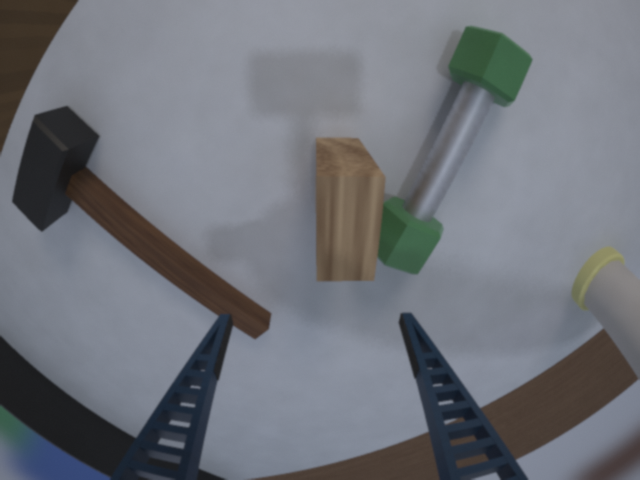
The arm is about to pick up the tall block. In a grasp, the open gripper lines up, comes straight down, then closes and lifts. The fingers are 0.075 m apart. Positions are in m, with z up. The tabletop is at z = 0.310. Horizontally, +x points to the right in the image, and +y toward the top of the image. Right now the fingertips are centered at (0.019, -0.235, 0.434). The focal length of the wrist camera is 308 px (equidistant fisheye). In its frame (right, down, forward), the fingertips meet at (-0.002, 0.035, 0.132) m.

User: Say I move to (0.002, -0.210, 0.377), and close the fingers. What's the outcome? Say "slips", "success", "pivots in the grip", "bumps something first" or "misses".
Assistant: bumps something first
